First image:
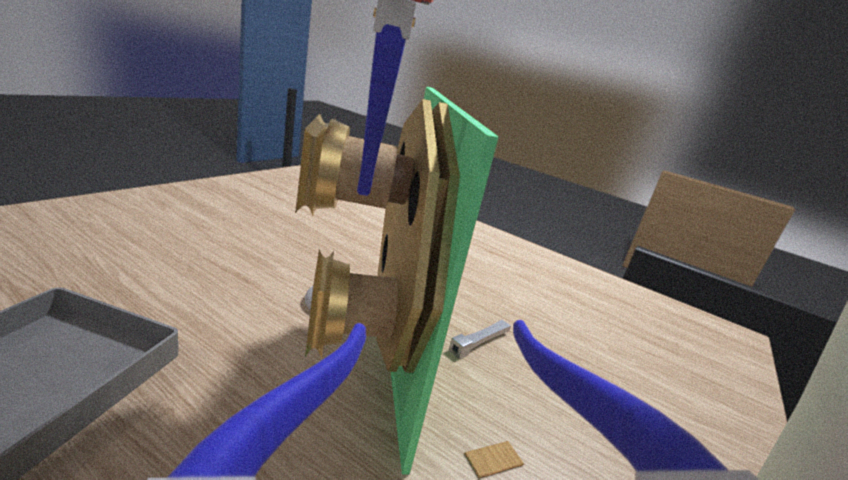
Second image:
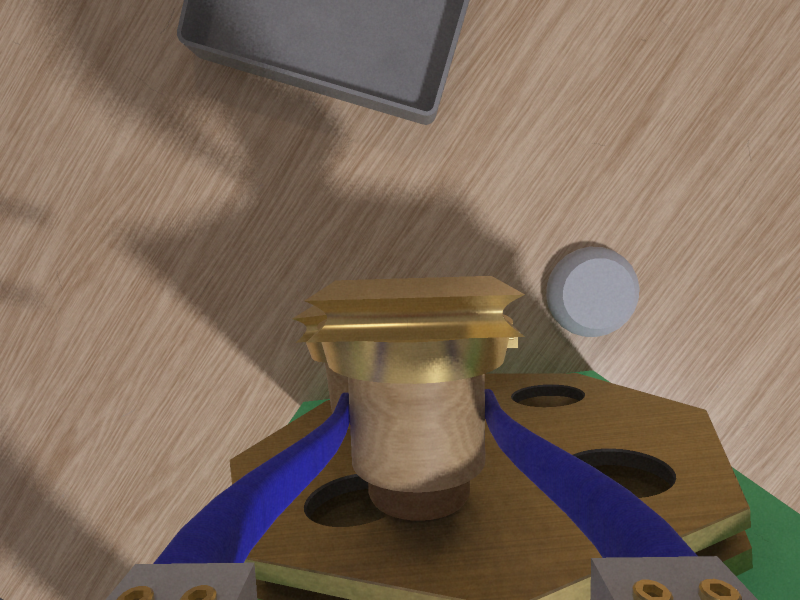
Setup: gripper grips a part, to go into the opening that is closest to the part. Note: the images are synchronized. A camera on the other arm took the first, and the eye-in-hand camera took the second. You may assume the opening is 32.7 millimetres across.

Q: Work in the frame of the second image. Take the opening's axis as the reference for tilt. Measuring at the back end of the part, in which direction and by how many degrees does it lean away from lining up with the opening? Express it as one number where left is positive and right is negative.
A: -4.8°
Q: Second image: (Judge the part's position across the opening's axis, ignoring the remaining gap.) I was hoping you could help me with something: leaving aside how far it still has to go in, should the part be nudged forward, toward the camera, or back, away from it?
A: back
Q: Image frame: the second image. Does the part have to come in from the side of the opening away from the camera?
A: No
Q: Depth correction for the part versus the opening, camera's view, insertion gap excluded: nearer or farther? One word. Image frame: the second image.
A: farther
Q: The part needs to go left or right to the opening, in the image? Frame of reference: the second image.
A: Left
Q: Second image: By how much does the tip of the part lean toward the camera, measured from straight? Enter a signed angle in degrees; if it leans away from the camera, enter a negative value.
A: -2.1°
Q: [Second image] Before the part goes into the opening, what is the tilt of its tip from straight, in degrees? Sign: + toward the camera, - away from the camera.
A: -2.1°
